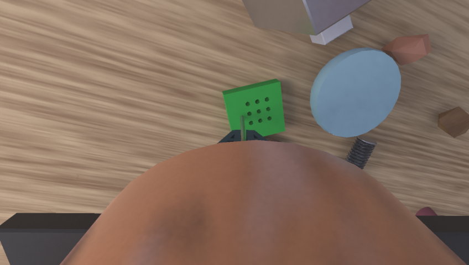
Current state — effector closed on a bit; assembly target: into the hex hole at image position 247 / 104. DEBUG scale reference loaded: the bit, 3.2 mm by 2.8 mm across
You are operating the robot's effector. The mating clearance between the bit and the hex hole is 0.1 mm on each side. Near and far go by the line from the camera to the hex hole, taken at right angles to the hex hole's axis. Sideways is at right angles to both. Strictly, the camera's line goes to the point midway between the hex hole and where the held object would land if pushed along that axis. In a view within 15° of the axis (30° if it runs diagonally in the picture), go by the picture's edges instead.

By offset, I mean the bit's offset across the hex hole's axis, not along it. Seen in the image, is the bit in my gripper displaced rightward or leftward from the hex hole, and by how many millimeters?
Leftward, 8.1 mm
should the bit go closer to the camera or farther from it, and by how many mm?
closer to the camera, 6.2 mm
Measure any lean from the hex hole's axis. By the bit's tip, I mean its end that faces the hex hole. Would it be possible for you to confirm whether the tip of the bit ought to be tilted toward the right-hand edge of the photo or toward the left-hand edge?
It ought to be tilted toward the left-hand edge.
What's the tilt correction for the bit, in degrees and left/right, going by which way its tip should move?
5.8° left
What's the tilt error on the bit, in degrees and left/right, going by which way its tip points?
5.8° right
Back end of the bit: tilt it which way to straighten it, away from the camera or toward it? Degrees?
Away from the camera, 10.4°
